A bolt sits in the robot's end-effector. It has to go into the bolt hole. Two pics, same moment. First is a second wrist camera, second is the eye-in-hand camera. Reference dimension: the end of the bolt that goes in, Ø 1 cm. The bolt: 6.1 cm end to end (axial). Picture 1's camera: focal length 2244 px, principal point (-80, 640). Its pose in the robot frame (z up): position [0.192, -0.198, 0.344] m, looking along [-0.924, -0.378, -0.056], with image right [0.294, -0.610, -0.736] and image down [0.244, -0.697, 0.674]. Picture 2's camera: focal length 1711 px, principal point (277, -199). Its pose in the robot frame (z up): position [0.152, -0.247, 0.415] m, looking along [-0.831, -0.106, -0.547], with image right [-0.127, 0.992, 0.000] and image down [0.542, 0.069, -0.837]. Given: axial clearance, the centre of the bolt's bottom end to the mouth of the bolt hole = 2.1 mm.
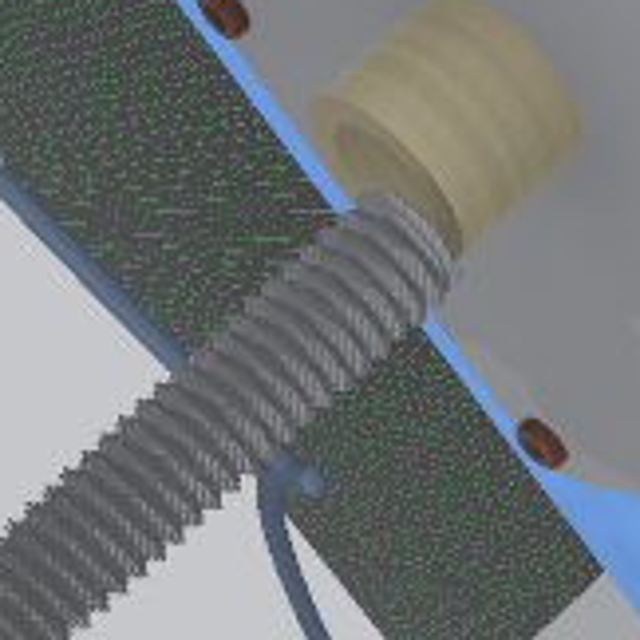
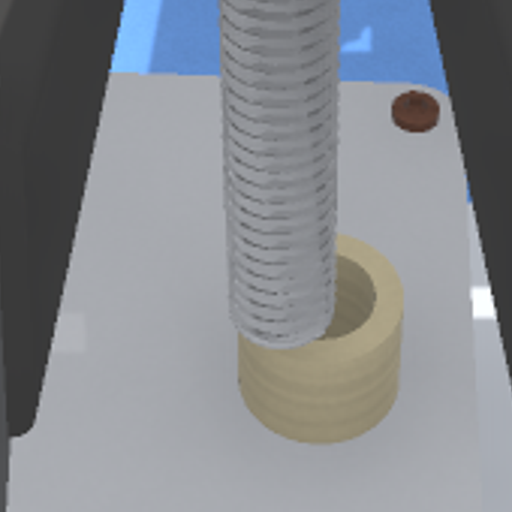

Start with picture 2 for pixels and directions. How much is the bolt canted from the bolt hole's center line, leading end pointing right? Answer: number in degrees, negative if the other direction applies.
0
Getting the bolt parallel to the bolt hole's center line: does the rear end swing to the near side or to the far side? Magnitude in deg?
Near side, 1°
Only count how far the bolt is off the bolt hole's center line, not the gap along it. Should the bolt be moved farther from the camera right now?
Yes
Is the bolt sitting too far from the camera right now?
No
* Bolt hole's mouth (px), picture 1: (384, 180)
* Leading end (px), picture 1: (414, 237)
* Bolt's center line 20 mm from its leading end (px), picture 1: (210, 424)
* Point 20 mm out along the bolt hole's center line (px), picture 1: (184, 363)
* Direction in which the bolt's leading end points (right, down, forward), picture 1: [0.73, -0.68, 0.04]
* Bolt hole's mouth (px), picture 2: (320, 294)
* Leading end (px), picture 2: (281, 309)
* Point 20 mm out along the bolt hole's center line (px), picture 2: (323, 139)
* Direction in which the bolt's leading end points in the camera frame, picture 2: [0.01, 0.85, 0.53]
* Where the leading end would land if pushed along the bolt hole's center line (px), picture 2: (281, 325)
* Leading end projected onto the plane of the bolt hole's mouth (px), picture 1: (435, 217)
